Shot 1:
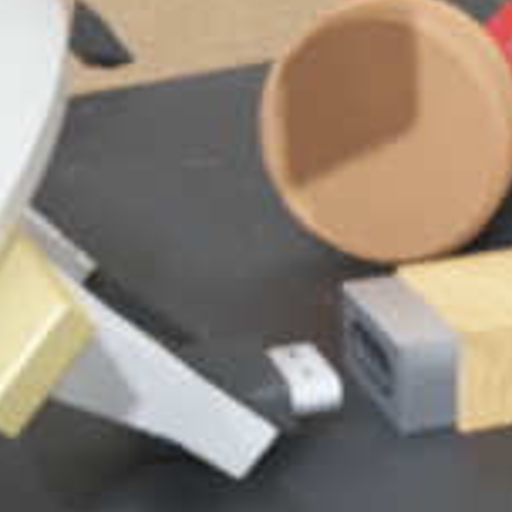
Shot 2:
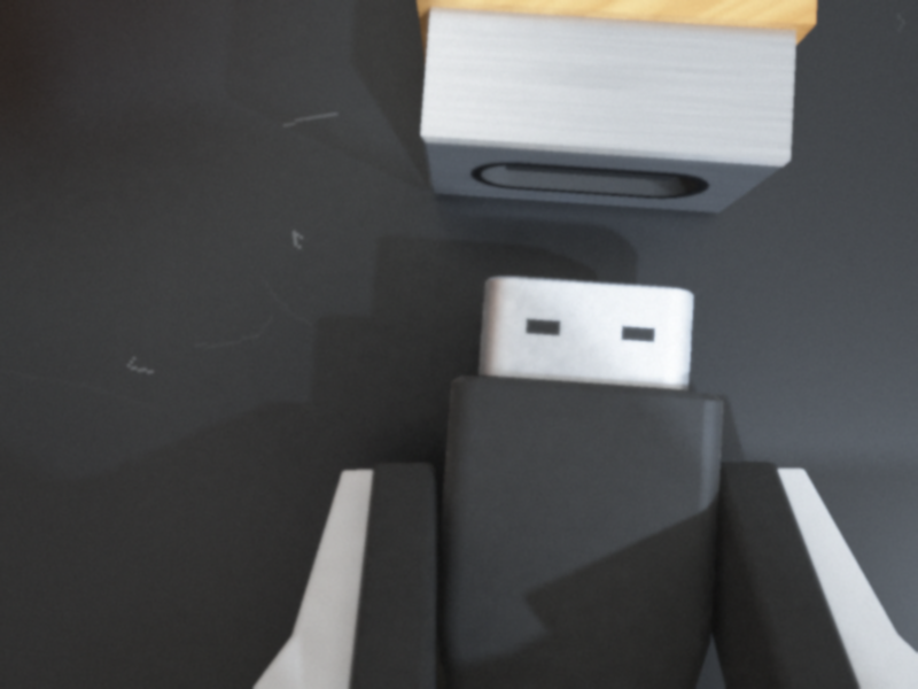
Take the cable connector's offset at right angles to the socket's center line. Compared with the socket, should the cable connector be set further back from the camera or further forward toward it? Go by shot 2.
Further forward
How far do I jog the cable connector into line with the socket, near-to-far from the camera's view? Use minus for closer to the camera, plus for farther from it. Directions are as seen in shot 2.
-1.8 mm
